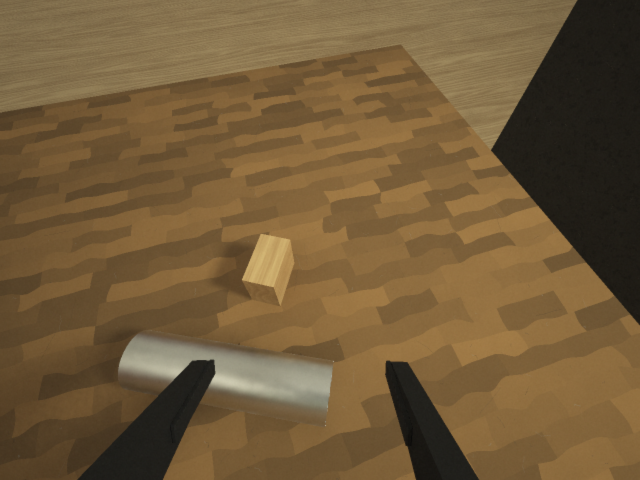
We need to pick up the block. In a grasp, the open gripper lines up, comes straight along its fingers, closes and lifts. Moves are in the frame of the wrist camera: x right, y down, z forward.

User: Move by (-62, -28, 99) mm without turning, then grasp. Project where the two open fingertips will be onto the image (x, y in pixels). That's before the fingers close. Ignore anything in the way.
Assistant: (174, 269) and (266, 269)

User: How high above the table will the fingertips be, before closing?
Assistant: 20 mm

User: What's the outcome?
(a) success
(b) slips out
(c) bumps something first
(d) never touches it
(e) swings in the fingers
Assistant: c

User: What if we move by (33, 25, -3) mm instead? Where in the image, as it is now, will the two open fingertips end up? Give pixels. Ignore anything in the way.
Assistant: (300, 435) and (475, 437)

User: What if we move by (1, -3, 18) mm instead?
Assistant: (230, 343) and (378, 344)

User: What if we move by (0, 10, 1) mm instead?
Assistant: (216, 391) and (384, 393)

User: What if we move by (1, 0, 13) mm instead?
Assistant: (228, 353) and (381, 354)

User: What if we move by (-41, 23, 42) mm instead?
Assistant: (163, 376) and (288, 377)

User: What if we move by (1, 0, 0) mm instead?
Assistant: (218, 366) and (388, 367)

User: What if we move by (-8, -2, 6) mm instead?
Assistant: (201, 354) and (362, 355)

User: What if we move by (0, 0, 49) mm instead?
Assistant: (245, 329) and (366, 329)
